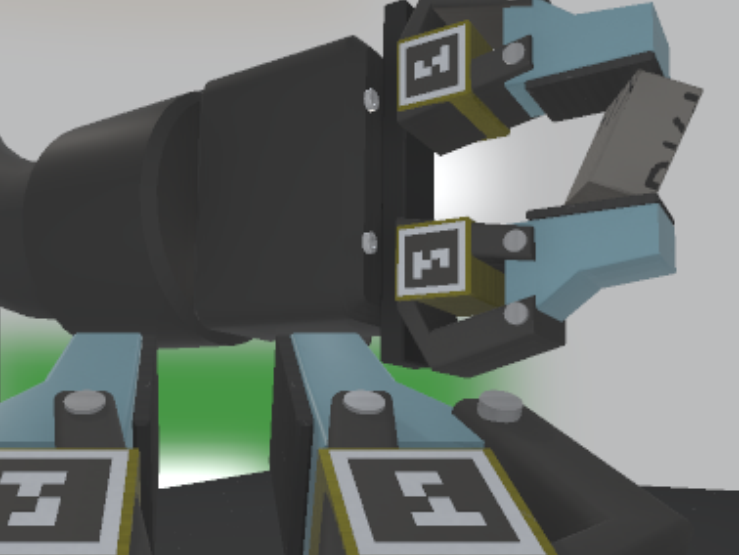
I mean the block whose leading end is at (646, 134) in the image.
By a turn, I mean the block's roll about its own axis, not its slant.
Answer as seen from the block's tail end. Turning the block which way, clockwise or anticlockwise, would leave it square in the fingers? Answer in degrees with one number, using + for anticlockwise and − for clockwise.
-22.7
